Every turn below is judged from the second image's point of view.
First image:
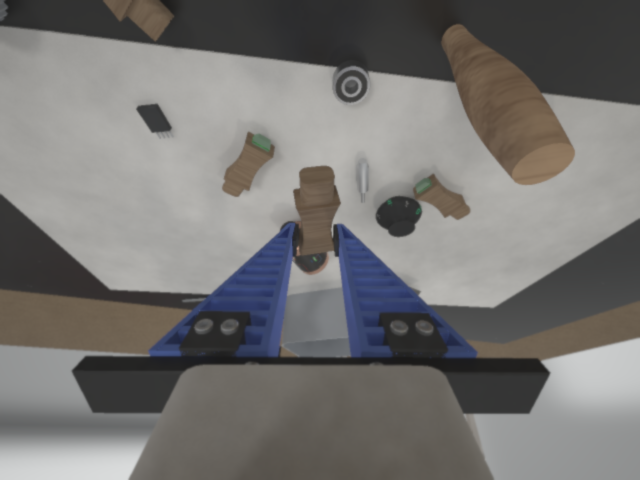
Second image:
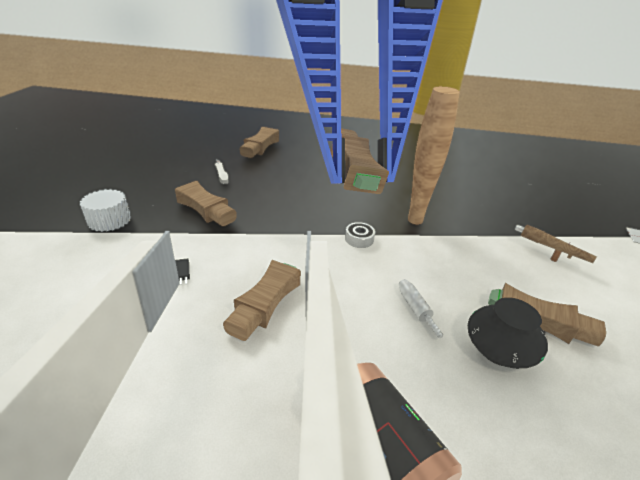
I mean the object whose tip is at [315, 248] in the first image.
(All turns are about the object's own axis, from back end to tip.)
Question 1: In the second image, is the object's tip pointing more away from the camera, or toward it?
Toward
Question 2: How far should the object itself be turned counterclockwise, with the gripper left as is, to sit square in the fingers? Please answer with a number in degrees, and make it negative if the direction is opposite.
10
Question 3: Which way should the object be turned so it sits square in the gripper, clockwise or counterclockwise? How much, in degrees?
Counterclockwise, 10 degrees
